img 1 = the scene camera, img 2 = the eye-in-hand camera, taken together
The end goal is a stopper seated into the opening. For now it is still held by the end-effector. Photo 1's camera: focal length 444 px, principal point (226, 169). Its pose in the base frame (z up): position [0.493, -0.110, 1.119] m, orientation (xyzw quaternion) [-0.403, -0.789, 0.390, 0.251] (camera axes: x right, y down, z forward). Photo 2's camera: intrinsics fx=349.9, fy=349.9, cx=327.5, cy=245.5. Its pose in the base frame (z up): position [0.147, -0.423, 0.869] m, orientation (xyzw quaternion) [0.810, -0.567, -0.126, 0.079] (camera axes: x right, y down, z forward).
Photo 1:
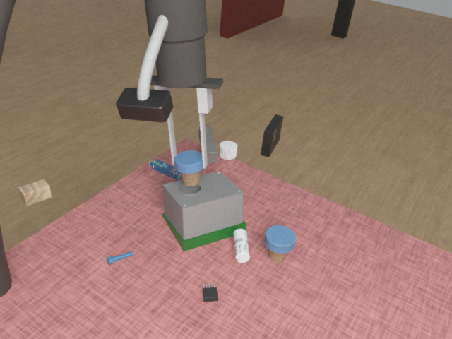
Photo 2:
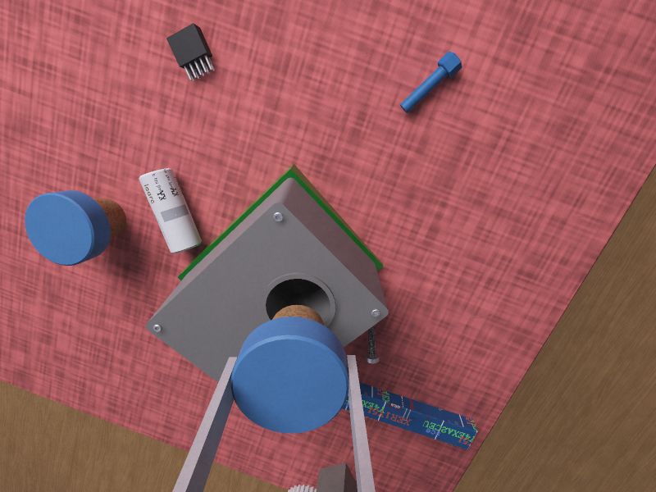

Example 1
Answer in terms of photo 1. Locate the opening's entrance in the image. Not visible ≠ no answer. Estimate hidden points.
(190, 188)

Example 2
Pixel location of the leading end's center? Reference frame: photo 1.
(191, 181)

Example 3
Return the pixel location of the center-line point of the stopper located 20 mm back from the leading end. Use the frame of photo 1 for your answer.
(190, 169)

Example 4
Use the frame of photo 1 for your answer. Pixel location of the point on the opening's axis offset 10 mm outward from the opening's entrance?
(190, 182)

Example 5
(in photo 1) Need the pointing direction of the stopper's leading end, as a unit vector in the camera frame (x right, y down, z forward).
[0.03, 0.85, 0.52]

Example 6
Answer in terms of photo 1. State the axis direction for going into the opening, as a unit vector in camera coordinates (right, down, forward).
[0.00, 0.90, 0.45]

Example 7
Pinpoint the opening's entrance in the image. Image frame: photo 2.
(298, 307)

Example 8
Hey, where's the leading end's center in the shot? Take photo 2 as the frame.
(297, 329)

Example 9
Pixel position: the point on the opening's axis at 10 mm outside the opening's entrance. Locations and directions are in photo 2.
(296, 319)

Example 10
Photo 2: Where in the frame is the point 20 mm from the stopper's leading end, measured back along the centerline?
(294, 354)

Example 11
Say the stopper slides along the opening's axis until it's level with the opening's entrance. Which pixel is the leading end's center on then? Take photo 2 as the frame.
(299, 318)

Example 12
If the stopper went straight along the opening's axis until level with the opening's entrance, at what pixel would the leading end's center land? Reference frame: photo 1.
(191, 186)

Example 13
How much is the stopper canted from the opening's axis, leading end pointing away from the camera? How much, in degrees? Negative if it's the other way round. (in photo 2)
5.3

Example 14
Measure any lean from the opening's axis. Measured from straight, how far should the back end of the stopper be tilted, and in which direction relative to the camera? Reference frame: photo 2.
5.3°, away from the camera

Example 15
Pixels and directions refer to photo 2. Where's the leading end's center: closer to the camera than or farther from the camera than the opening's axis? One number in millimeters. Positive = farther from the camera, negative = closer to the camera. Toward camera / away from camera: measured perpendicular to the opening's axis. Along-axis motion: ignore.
6.3

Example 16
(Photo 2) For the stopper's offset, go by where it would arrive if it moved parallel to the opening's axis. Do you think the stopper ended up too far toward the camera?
No
